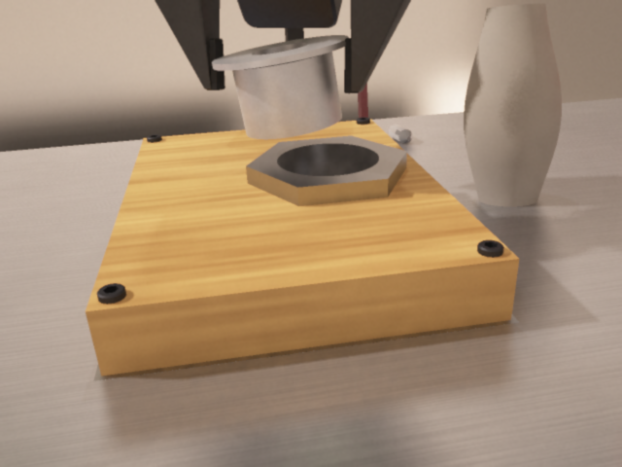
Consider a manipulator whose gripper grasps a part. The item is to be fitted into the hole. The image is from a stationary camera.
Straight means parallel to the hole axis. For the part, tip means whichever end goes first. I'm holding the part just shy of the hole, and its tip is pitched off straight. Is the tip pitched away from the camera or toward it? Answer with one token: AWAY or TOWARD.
TOWARD
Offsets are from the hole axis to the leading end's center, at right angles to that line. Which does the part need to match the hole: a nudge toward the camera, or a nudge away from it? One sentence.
It needs a nudge toward the camera.
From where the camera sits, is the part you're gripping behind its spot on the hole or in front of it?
Behind
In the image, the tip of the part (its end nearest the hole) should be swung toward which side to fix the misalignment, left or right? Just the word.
left
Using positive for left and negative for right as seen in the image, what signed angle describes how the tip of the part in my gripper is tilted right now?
-8°
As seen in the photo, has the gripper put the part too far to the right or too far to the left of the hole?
It has put it too far to the left.
